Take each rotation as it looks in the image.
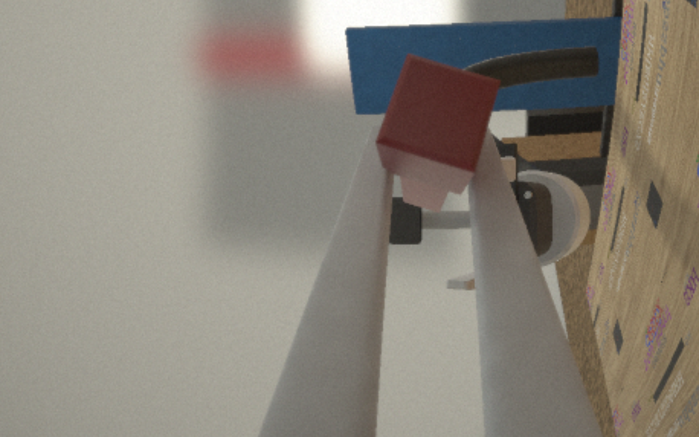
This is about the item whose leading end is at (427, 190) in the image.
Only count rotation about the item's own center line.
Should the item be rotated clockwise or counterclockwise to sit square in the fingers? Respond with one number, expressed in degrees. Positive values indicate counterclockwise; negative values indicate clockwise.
17
